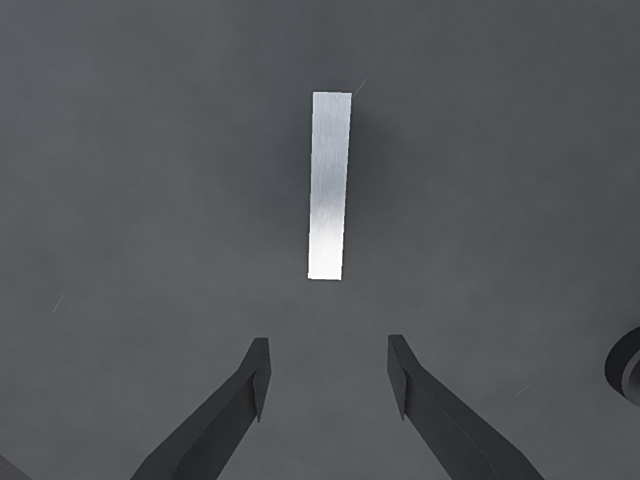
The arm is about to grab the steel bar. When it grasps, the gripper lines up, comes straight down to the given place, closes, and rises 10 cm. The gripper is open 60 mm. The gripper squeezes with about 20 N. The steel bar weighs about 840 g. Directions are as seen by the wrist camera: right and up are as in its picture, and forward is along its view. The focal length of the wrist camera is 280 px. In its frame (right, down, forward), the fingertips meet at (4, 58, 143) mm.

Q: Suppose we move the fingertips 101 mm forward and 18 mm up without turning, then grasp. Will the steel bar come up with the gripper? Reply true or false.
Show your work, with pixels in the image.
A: Open fingertips: (291, 286) and (359, 284)
Their height above the table: 15 mm
Way in: clear.
Between the pads: nothing. They close 2 mm to the side of it.
Answer: false

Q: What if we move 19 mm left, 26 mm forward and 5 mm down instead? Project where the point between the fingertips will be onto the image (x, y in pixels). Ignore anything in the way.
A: (295, 345)

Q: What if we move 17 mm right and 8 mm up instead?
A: (361, 339)

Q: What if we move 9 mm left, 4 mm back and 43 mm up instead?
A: (311, 270)

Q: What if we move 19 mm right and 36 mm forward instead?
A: (356, 331)

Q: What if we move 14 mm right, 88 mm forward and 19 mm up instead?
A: (341, 287)

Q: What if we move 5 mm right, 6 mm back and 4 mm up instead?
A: (339, 352)

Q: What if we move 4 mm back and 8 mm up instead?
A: (328, 341)

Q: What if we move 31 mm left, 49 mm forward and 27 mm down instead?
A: (281, 363)
